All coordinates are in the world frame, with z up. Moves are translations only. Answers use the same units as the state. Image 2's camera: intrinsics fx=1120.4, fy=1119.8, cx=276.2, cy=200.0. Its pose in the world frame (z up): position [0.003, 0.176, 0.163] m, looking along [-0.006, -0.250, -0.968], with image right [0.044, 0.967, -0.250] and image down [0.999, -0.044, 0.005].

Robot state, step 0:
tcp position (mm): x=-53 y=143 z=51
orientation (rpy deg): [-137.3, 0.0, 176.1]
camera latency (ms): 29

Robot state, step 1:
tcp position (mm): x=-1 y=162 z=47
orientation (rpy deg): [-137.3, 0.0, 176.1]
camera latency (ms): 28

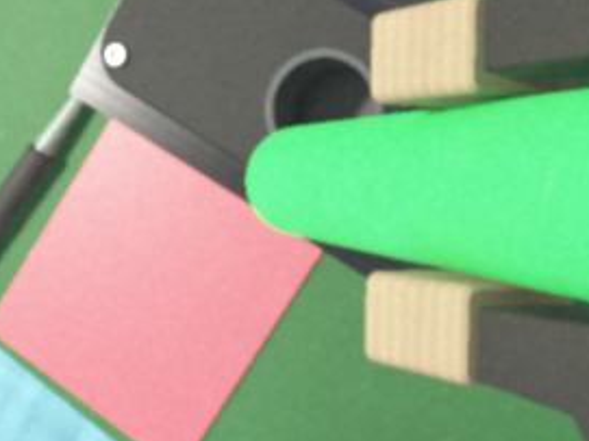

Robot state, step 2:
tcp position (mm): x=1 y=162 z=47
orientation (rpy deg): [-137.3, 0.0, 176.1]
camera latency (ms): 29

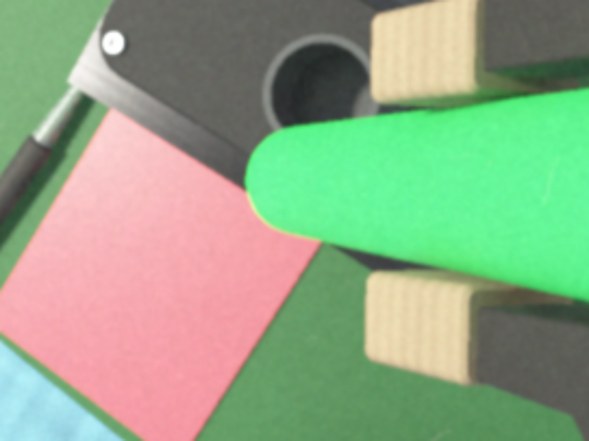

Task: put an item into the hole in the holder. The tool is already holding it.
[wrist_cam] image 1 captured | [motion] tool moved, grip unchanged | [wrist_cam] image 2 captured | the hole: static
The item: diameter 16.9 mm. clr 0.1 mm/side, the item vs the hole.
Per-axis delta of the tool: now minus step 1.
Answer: x=2 y=0 z=0

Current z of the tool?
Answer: 47 mm
